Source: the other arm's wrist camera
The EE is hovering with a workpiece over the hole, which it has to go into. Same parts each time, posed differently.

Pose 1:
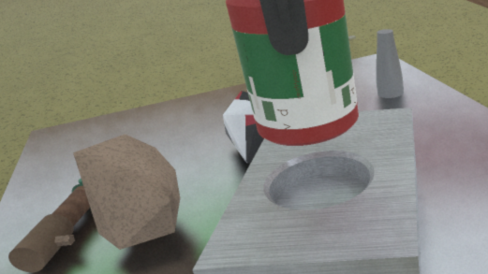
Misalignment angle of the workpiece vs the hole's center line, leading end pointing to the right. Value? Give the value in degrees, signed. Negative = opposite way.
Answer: 0

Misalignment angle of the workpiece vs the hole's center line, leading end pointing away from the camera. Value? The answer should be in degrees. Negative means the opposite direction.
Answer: 0

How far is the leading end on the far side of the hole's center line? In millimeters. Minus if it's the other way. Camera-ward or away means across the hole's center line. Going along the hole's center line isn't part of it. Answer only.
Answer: 0.0

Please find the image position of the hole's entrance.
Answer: (319,177)

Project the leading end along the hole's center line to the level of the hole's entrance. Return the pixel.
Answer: (319,177)

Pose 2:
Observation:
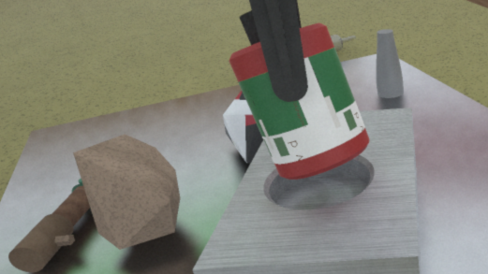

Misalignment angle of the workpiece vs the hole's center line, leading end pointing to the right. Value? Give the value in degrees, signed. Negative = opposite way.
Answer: 12

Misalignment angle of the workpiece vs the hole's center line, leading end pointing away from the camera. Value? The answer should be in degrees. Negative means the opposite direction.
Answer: -16

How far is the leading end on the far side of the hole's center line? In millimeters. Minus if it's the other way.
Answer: 0.0

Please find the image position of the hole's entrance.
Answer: (319,177)

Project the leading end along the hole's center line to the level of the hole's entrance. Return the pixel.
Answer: (329,175)

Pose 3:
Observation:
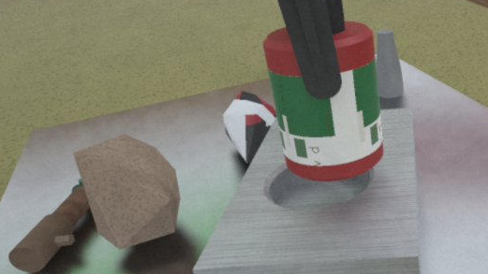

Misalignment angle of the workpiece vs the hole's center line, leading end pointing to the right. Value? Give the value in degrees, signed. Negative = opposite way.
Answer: -1

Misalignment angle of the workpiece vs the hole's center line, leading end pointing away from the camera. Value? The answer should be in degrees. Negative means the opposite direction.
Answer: -2

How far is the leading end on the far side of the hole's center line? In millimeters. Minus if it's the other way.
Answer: -3.2

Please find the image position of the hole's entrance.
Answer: (319,177)

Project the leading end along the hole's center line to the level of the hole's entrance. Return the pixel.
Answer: (338,177)

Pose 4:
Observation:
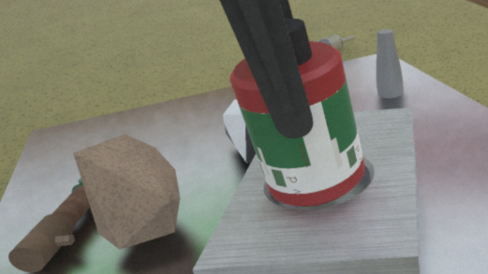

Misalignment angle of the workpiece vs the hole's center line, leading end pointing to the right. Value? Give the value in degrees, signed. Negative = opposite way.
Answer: 4

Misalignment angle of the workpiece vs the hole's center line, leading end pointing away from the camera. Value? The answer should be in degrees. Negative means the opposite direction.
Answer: 3

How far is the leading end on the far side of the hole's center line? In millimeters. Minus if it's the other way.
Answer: -4.2

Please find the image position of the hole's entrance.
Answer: (319,177)

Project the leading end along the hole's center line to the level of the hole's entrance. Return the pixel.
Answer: (319,182)

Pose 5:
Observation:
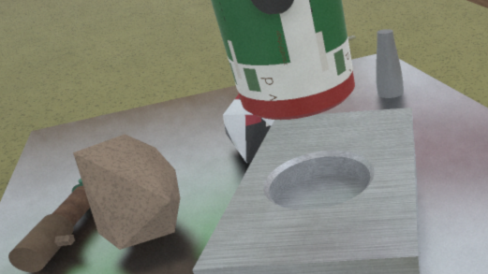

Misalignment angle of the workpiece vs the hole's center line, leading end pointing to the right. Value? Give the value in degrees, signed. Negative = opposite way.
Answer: 2

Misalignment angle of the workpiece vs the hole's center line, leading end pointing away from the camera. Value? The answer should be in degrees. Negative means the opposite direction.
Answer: 1

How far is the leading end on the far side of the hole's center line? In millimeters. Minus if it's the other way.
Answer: -14.1

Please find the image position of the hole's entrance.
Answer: (319,177)

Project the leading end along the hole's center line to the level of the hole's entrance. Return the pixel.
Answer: (319,195)

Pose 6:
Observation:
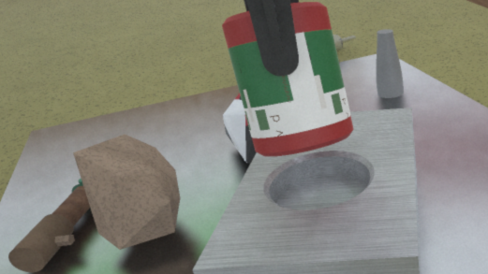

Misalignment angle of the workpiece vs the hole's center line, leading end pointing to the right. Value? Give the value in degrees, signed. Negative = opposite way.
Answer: 3

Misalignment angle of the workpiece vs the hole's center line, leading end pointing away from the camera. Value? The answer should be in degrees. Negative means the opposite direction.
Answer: -17

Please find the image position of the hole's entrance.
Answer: (319,177)

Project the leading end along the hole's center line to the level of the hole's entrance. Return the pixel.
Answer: (313,178)

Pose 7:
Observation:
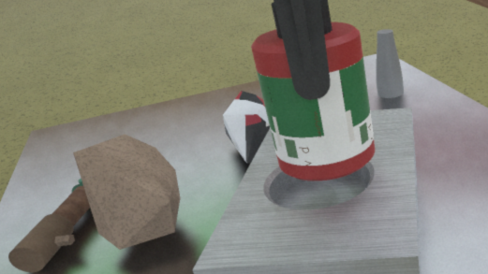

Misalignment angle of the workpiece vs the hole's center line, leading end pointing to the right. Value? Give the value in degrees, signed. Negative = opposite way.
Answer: 0

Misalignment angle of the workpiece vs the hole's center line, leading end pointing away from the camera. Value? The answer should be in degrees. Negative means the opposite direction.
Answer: -2

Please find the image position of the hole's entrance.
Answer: (319,177)

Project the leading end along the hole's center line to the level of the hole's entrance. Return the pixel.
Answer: (331,175)

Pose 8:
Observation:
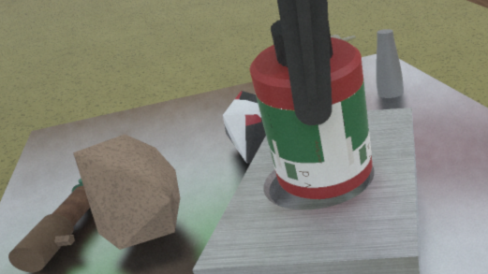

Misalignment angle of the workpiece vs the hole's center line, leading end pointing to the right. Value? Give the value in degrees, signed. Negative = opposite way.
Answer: 0

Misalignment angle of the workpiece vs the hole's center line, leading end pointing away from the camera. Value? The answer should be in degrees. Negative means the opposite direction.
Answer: 7

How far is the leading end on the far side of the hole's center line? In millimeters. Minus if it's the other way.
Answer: 0.0

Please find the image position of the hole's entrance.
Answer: (319,177)

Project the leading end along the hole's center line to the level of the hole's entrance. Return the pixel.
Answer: (326,175)
